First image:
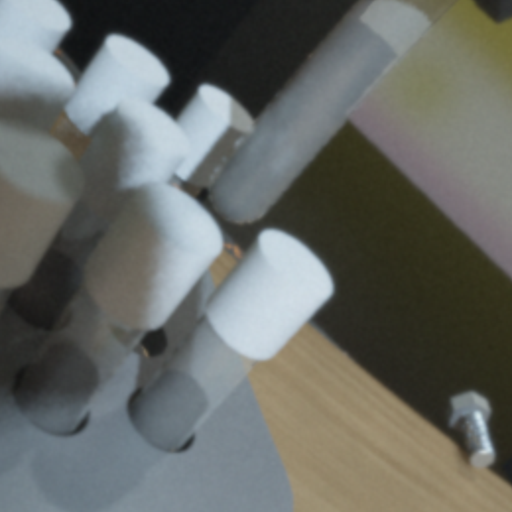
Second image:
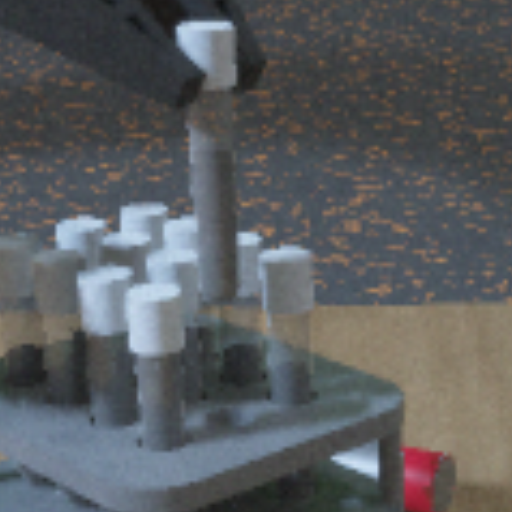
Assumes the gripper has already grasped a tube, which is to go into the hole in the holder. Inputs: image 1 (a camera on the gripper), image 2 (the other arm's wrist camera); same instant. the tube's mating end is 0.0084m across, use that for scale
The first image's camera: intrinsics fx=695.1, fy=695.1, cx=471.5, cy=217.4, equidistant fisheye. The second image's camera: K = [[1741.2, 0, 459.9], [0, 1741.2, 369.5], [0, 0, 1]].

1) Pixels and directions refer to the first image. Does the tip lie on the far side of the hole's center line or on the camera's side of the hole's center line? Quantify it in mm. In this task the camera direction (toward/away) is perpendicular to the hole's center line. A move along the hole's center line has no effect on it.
camera's side, 0.4 mm
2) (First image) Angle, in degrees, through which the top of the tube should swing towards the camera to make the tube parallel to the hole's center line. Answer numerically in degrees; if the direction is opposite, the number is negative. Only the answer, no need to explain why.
0
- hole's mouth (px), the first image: (137, 328)
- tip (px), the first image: (223, 212)
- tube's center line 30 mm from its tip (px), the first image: (377, 33)
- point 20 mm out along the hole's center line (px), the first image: (212, 230)
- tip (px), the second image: (221, 305)
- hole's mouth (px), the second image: (229, 418)
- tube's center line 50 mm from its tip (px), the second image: (206, 43)
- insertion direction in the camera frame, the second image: [0.00, 0.93, 0.36]
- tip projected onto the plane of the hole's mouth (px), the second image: (227, 417)
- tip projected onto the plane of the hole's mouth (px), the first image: (133, 327)
